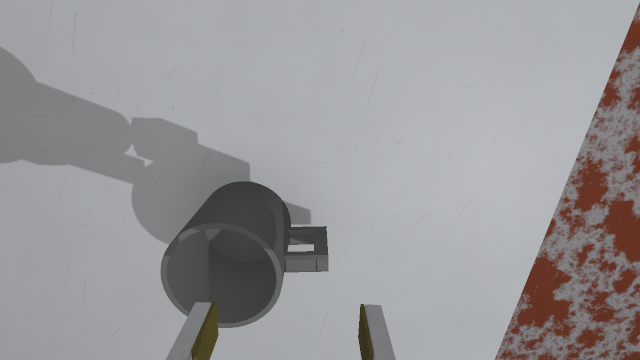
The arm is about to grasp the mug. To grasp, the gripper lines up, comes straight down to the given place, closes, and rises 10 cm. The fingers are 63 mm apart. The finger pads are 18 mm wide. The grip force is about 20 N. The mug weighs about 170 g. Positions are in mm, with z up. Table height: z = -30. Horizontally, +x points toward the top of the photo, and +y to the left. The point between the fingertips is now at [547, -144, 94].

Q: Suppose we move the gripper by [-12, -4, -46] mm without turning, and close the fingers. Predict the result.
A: The fingers miss it, and close on air.

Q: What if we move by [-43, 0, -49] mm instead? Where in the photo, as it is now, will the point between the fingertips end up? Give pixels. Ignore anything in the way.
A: [296, 323]

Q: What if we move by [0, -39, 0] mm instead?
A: [375, 318]
